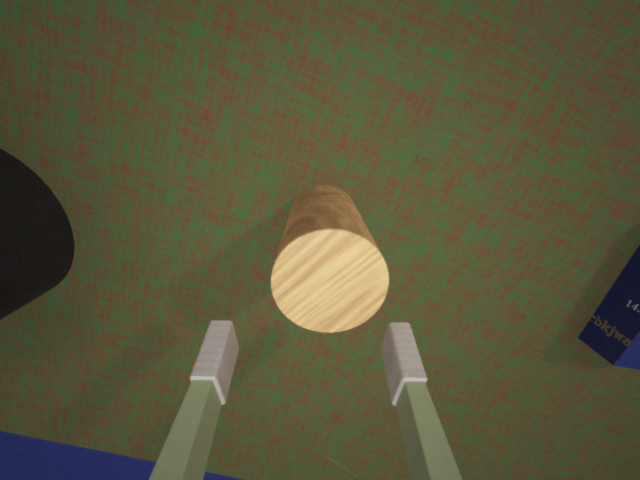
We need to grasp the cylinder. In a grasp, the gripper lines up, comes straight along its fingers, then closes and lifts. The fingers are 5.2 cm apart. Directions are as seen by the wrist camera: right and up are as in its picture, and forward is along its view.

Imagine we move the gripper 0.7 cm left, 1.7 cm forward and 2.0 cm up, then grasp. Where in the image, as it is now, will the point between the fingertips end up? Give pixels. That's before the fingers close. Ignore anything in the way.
[295, 272]

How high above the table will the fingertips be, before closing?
2.6 cm

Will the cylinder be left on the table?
Yes.
